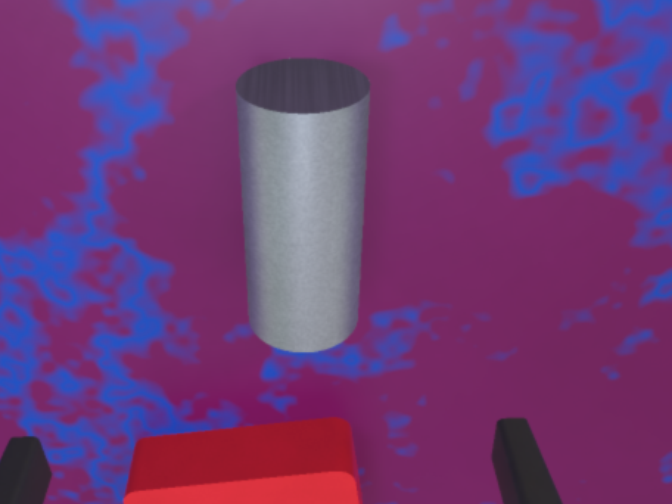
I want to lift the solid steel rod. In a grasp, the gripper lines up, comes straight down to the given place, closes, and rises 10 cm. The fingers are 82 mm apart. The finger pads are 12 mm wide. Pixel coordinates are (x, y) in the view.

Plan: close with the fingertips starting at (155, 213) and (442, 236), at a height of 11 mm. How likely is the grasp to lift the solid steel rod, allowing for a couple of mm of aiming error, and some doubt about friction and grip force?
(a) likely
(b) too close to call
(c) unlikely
a
